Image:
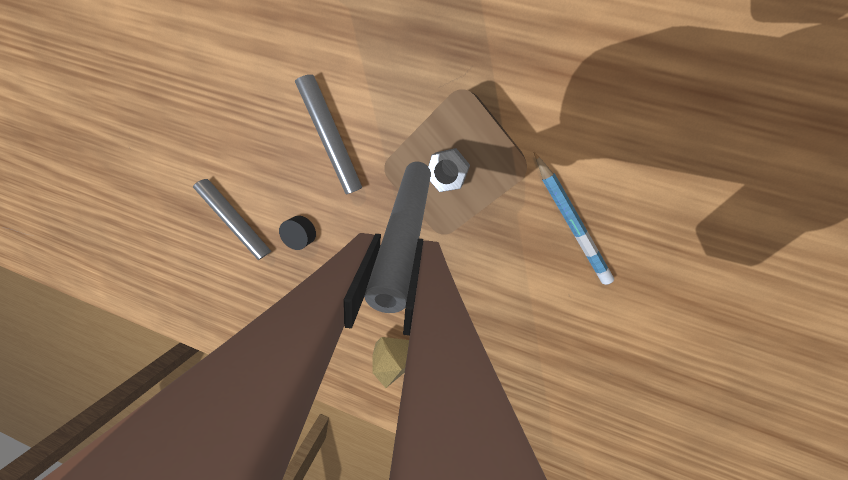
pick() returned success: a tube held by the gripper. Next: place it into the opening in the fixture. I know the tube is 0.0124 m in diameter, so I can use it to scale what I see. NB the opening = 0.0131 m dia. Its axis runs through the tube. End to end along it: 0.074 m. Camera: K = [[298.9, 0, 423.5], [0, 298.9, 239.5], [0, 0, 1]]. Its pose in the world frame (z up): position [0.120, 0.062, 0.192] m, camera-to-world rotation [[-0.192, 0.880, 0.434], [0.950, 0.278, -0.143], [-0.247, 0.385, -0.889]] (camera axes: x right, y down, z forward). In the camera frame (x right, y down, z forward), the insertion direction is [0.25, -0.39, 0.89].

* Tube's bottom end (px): (417, 173)
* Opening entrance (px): (446, 172)
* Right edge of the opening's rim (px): (458, 172)
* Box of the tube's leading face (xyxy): [405, 161, 430, 185]

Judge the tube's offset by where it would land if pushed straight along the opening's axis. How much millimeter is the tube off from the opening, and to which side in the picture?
10 mm to the left

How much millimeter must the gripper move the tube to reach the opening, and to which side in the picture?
10 mm to the right

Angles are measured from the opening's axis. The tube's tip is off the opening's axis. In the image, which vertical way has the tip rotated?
Up

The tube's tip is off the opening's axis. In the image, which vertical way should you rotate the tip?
Down

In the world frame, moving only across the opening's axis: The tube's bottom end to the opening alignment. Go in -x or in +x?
+x

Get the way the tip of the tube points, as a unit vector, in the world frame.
[-0.27, -0.19, -0.94]

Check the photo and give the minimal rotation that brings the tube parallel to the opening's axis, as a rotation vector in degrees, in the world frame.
[11, -16, 0]

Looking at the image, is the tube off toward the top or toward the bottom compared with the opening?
It's off toward the top of the image.

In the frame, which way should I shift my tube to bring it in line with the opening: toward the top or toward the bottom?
bottom
